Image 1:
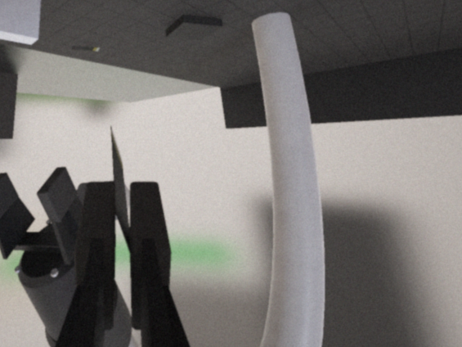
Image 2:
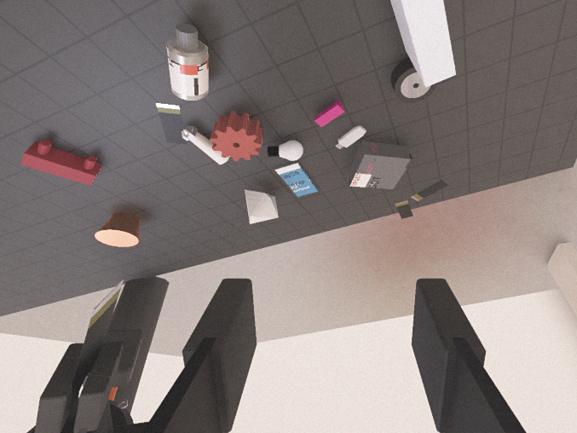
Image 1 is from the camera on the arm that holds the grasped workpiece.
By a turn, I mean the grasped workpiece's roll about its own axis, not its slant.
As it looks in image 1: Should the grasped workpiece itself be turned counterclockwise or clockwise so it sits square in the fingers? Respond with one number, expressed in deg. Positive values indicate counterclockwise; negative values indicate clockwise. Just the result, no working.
-15.7
